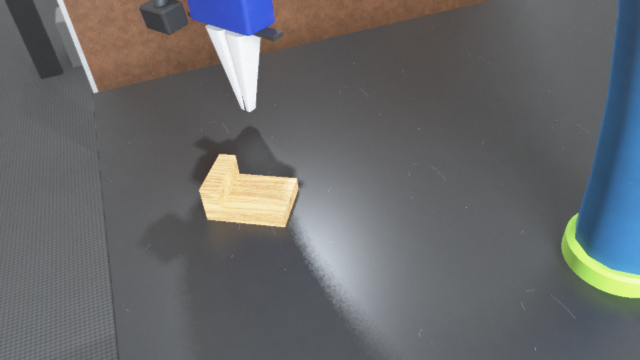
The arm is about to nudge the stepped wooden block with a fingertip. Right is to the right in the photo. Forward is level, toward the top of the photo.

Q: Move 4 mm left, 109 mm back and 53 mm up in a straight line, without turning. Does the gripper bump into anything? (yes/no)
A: no
